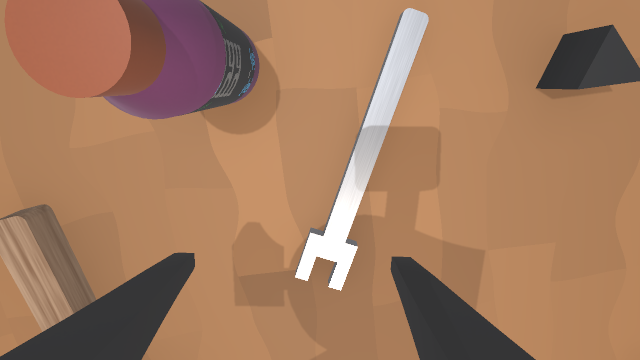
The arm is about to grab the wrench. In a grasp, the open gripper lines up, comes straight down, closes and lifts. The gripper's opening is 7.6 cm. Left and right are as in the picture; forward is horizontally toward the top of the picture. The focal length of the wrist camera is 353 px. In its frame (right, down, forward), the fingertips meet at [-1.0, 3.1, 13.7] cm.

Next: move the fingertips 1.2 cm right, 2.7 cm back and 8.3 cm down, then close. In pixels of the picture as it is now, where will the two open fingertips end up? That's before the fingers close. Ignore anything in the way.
[262, 234] and [382, 237]

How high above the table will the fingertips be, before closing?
0.4 cm

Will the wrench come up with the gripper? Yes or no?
Yes

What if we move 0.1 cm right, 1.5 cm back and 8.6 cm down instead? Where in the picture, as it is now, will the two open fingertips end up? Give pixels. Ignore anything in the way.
[244, 215] and [364, 217]

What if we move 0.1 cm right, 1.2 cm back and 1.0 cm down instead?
[206, 274] and [386, 277]

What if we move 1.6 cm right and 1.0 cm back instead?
[236, 282] and [429, 285]

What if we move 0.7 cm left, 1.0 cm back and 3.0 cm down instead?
[204, 248] and [363, 251]
